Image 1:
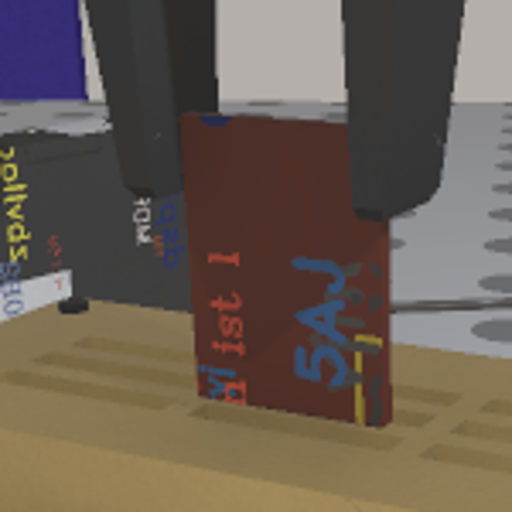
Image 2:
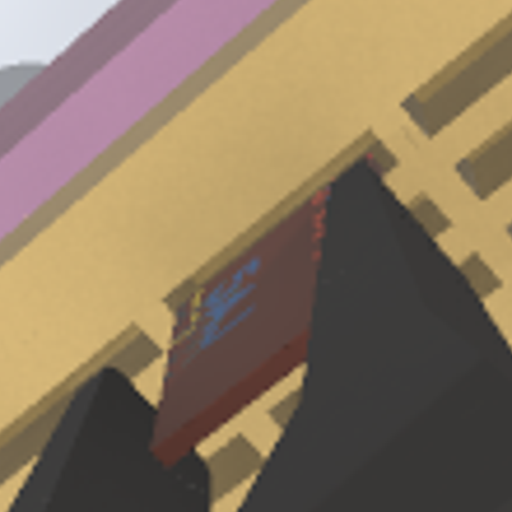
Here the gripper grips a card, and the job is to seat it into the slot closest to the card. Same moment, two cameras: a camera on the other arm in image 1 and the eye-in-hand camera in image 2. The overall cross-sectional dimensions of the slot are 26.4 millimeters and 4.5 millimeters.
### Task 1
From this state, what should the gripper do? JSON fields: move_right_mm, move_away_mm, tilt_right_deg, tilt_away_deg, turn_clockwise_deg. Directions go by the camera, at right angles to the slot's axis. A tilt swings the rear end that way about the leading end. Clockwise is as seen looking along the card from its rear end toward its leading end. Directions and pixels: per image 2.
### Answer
{"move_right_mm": 0.0, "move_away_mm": 0.0, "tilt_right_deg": 0, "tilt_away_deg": 0, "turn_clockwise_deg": 0}
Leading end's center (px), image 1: (292, 410)
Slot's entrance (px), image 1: (292, 426)
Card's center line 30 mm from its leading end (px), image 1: (282, 138)
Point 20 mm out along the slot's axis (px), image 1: (286, 251)
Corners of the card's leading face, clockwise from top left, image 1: (198, 397), (208, 392), (391, 423), (383, 429)
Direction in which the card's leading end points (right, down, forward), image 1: [0.01, 0.92, 0.39]
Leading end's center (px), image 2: (277, 239)
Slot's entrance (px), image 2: (277, 233)
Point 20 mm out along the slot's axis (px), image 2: (274, 308)
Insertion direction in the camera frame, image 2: [0.06, -0.44, 0.89]
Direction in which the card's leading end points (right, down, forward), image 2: [0.06, -0.44, 0.89]
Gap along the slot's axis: 2.0 mm
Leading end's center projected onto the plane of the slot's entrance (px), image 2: (277, 233)
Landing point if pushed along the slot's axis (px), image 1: (292, 426)
